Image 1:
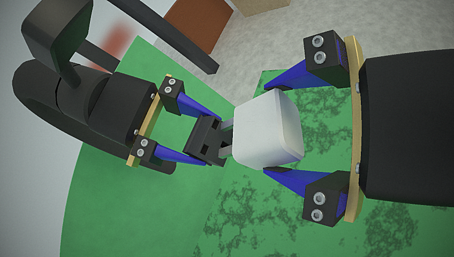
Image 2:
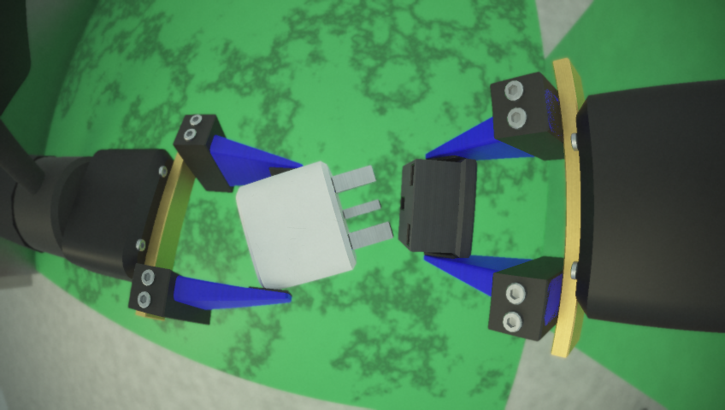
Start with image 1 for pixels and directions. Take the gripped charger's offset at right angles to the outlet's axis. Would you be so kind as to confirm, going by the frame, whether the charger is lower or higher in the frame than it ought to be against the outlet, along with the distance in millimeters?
Lower, 1.2 mm
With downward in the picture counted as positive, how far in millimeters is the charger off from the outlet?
+1.2 mm
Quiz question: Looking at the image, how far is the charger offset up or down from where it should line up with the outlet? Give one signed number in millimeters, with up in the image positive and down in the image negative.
-1.2 mm
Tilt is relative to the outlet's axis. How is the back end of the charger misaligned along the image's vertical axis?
Tilted up
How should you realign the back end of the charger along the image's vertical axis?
Tilt it down
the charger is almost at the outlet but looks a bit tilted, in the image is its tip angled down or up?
its tip is angled down.
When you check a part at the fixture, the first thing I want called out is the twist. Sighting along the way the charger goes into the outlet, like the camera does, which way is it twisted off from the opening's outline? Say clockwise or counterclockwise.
counterclockwise
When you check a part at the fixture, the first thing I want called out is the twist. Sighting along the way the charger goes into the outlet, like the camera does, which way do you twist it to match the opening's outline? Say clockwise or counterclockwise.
clockwise
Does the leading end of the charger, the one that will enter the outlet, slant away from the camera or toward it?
toward
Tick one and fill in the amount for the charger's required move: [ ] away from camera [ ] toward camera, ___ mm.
Toward camera, 3.7 mm
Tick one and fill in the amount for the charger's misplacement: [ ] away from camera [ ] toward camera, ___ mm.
Away from camera, 3.7 mm
